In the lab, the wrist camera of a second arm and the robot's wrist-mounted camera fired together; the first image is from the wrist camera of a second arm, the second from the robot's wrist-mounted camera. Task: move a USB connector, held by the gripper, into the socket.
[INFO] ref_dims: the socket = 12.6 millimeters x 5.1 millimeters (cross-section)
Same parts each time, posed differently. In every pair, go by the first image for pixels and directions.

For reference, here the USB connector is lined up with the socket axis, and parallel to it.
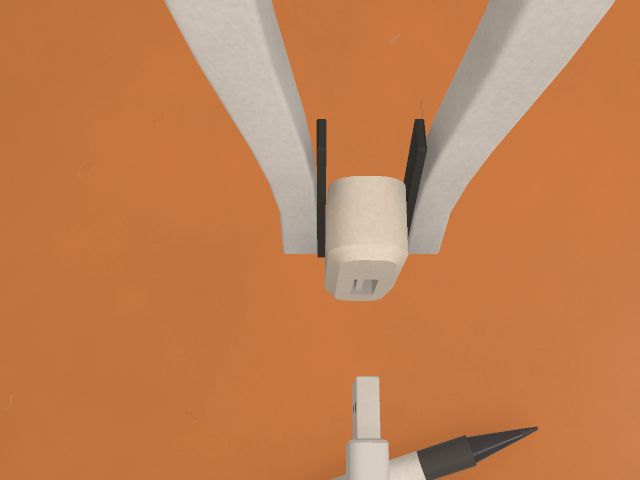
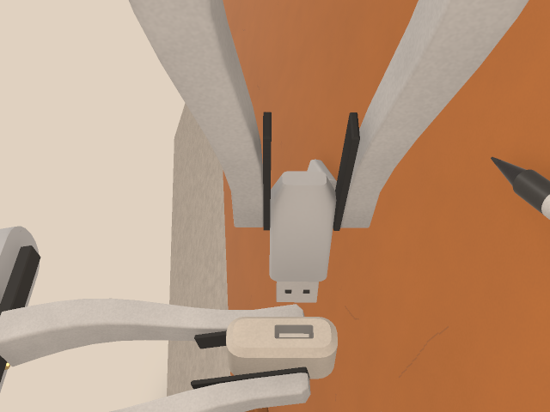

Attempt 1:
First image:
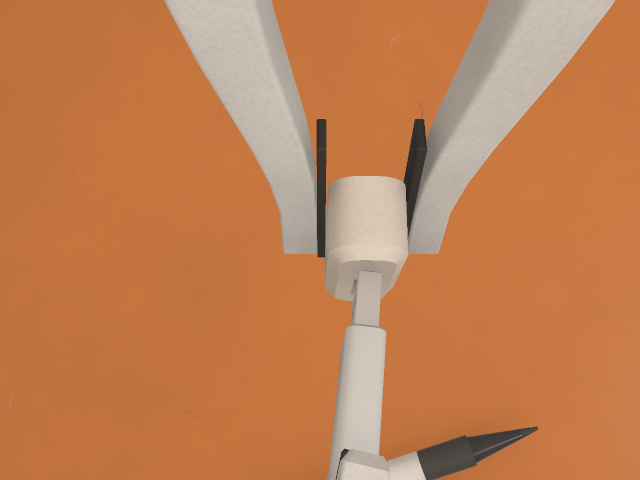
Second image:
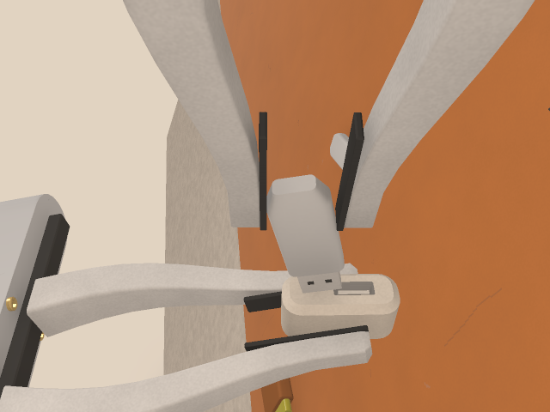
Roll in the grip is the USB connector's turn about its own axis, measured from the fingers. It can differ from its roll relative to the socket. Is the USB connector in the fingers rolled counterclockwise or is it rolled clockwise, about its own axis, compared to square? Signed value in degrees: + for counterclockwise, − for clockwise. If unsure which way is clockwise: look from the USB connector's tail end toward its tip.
1
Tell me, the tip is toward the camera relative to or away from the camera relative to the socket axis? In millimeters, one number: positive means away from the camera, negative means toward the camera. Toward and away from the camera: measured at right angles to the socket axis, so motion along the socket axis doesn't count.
-10.0
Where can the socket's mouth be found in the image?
(363,287)
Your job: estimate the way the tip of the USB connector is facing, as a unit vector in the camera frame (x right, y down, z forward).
[0.11, -0.85, 0.52]
